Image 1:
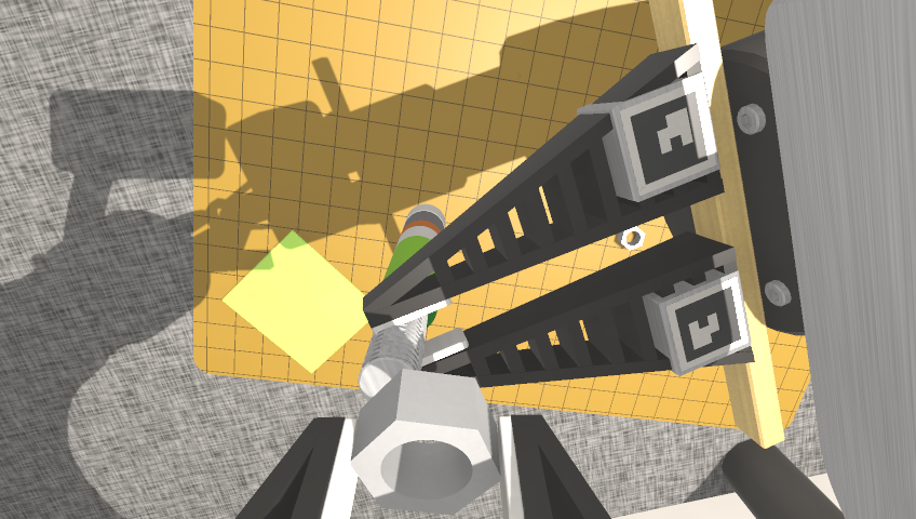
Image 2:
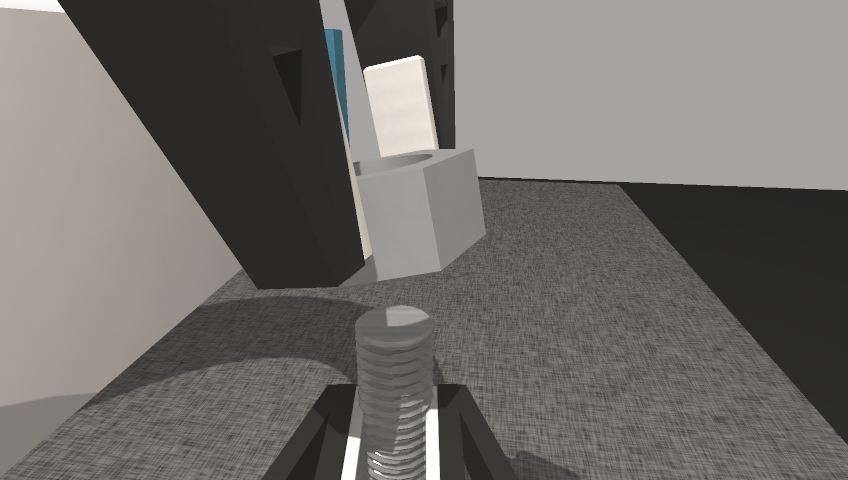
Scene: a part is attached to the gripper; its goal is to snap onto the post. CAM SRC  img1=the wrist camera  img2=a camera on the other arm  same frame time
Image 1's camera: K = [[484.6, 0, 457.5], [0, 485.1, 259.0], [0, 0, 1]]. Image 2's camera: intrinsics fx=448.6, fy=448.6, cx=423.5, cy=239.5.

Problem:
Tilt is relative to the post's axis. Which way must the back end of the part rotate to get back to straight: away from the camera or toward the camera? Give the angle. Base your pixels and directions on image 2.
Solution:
Toward the camera, 4°
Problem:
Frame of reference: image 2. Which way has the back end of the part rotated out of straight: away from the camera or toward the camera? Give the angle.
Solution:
Away from the camera, 4°
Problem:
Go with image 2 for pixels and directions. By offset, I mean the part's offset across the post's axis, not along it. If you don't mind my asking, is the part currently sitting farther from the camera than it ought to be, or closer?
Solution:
closer
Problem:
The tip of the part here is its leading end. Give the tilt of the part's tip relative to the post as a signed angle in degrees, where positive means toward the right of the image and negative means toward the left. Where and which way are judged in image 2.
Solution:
+10°
